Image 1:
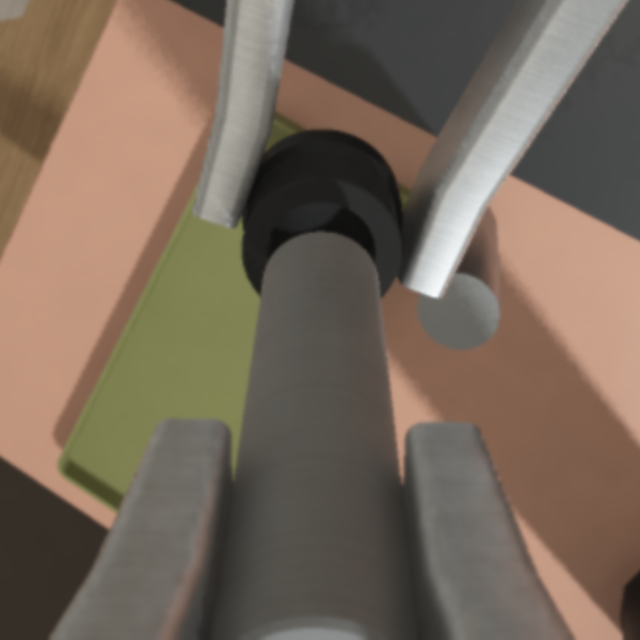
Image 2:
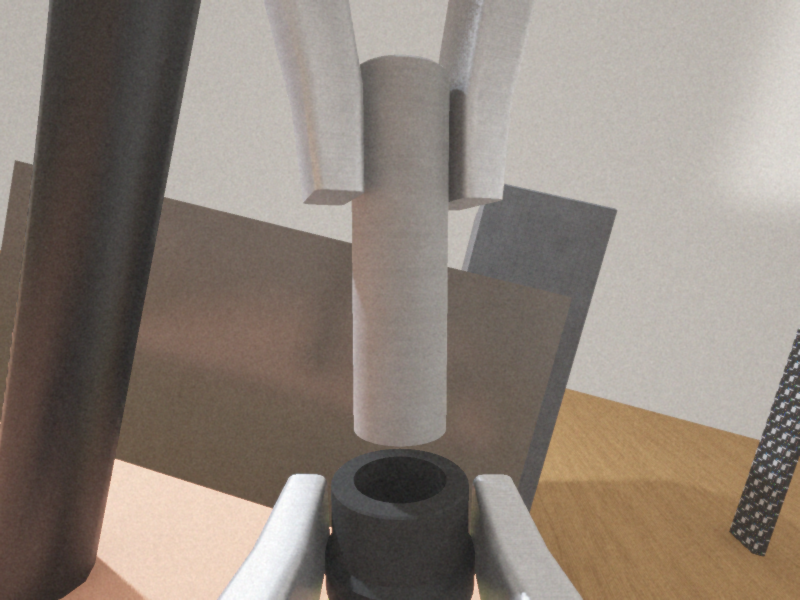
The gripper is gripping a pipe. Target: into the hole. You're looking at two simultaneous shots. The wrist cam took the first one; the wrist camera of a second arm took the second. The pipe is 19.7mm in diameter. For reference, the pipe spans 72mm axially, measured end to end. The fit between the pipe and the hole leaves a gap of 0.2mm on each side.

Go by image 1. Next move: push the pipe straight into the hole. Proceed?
Yes. It's lined up and straight, so push it straight in.
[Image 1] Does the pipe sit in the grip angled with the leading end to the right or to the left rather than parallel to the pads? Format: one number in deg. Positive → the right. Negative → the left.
0
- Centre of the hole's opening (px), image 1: (321, 253)
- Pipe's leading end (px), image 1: (320, 284)
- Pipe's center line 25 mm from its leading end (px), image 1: (319, 375)
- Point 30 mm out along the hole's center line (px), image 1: (319, 349)
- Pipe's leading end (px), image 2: (399, 426)
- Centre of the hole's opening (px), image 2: (400, 477)
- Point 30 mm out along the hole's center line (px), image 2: (400, 340)
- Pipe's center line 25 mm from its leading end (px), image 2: (399, 310)
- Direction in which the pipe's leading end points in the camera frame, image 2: [0.00, 1.00, 0.09]
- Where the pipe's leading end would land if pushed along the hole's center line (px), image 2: (399, 477)
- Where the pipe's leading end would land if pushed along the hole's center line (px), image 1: (321, 253)
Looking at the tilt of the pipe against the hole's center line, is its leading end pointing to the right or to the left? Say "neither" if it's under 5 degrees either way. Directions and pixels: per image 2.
neither
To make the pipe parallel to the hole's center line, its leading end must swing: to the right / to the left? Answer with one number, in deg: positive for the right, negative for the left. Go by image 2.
0
